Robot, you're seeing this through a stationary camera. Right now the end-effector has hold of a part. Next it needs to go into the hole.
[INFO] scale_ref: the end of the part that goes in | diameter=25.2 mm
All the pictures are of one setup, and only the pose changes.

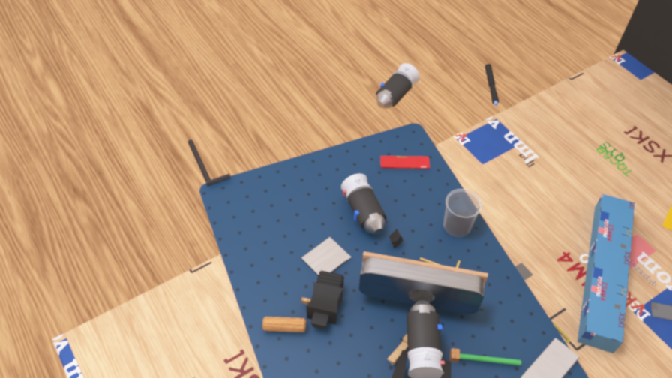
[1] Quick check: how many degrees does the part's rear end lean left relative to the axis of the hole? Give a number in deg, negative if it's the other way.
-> -9

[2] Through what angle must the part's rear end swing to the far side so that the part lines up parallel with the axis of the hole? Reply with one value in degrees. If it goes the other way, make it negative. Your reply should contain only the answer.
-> -1

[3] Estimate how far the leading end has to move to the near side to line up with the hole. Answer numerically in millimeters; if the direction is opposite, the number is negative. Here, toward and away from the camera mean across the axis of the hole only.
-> 1.1

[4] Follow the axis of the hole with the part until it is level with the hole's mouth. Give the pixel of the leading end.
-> [422, 296]

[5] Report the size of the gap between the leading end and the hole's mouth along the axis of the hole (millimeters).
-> 6.8 mm

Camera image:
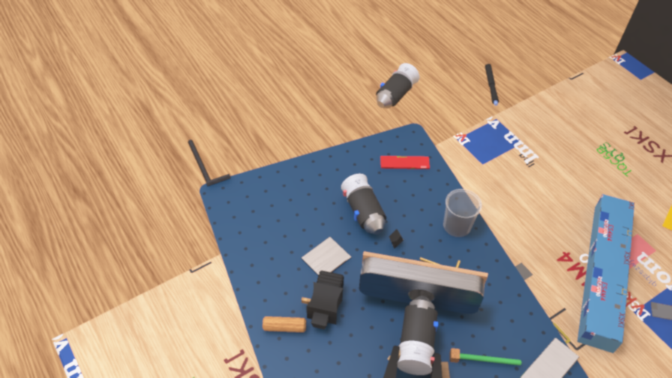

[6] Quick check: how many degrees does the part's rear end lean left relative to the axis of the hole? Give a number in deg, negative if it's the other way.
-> 0

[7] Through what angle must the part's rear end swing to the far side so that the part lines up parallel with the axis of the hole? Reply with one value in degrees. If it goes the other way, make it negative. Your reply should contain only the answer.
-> 0

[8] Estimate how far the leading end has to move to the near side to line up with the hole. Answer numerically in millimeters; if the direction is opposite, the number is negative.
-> 0.9

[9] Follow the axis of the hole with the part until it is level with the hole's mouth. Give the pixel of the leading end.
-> [423, 296]

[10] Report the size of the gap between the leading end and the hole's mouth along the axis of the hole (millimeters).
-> 2.1 mm
